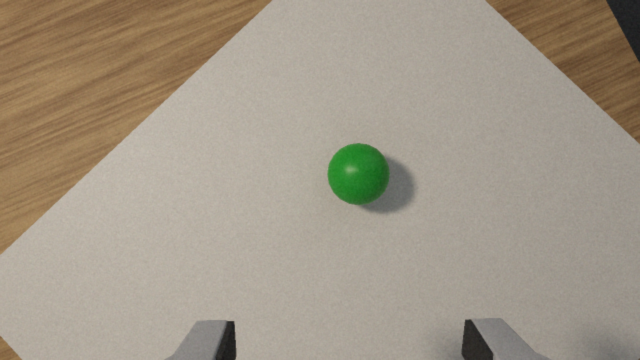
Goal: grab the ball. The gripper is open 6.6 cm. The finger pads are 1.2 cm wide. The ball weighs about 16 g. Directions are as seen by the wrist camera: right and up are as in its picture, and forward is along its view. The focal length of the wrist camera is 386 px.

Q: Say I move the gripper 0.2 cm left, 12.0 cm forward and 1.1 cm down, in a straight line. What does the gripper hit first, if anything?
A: Nothing
